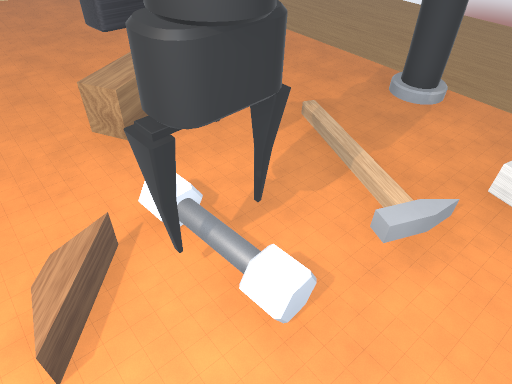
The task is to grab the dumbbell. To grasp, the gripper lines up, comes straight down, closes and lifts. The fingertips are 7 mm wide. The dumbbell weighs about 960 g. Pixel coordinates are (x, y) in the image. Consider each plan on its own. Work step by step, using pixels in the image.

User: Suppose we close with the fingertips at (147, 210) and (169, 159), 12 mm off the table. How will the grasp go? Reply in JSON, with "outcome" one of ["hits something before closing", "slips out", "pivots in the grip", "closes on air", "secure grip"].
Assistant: Way in: a finger hits the dumbbell at (146, 196).
Answer: {"outcome": "hits something before closing"}

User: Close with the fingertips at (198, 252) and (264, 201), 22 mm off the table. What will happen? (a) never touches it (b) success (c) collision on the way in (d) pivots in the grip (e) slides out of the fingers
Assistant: Way in: clear.
The fingers overlap it by 13 mm from their tips.
Width at the pads: 23 mm
Once gripped, the pads press on it head-on.
Weight: about 960 g
Center of mass: (218, 235), 0 mm horizontally from the middle of where it's gripped
The pads can hold that.
Answer: b

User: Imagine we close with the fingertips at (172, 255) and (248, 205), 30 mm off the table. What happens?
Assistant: Way in: clear.
The fingers overlap it by 4 mm from their tips.
They meet a corner or a slope.
That's too steep for friction to hold.
Answer: It slips out of the fingers as they lift.

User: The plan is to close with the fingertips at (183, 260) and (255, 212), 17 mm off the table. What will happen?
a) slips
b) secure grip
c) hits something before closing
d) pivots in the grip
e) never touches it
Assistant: Way in: clear.
The fingers overlap it by 17 mm from their tips.
Width at the pads: 23 mm
Once gripped, the pads press on it head-on.
Weight: about 960 g
Center of mass: (218, 235), 3 mm horizontally from the middle of where it's gripped
The pads can hold that.
Answer: b

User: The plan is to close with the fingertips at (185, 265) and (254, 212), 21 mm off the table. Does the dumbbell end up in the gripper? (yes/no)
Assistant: Way in: clear.
The fingers overlap it by 14 mm from their tips.
Width at the pads: 23 mm
Once gripped, the pads press on it head-on.
Weight: about 960 g
Center of mass: (218, 235), 3 mm horizontally from the middle of where it's gripped
The pads can hold that.
Answer: yes
